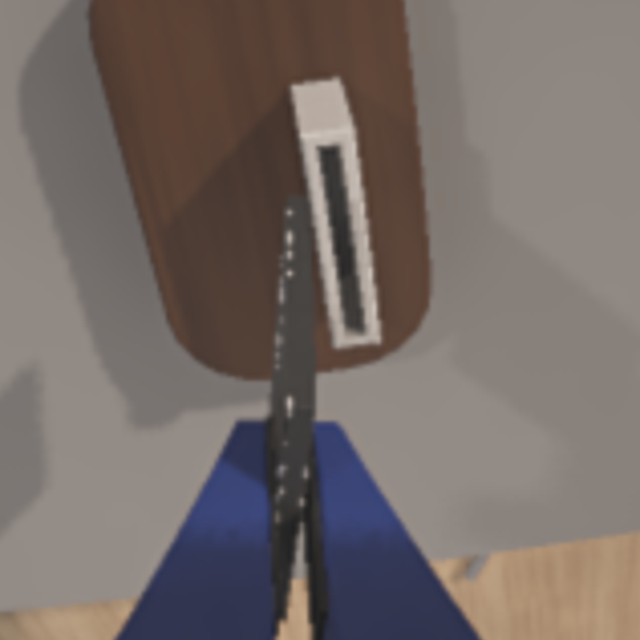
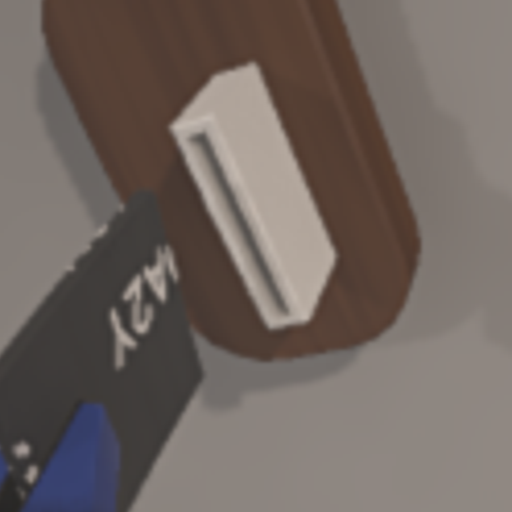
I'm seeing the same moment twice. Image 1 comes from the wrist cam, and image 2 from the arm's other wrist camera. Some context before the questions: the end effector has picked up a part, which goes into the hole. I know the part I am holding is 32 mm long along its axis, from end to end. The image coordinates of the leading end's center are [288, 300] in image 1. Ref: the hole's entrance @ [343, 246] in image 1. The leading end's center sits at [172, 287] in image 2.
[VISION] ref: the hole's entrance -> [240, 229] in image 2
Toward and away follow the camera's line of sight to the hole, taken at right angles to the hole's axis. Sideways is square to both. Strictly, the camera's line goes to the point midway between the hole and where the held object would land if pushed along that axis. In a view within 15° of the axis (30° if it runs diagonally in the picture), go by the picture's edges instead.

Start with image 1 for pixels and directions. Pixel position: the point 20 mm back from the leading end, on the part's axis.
[288, 426]
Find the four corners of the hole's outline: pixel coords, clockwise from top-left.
[316, 146], [341, 143], [366, 335], [345, 338]
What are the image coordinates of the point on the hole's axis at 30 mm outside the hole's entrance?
[377, 432]
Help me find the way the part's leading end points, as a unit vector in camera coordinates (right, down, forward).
[0.07, -0.68, 0.73]
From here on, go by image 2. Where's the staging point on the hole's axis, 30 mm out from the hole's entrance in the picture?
[137, 413]
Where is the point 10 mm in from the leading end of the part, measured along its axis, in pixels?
[132, 343]
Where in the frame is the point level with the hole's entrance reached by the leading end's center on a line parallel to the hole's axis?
[195, 249]
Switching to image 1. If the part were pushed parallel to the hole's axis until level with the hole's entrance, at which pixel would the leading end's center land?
[285, 262]
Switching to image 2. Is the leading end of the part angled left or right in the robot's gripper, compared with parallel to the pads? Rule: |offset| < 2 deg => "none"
right
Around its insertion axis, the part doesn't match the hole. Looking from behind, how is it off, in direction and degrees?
Clockwise by 13°
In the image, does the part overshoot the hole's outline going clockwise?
Yes.
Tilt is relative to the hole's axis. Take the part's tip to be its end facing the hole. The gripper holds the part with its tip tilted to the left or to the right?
The tip is tilted to the right.
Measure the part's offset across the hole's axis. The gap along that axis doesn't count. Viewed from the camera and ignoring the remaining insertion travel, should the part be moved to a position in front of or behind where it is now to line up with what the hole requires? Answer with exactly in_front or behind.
in_front
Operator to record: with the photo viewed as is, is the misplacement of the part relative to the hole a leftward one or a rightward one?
Leftward
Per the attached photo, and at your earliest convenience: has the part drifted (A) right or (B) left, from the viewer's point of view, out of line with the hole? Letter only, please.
B
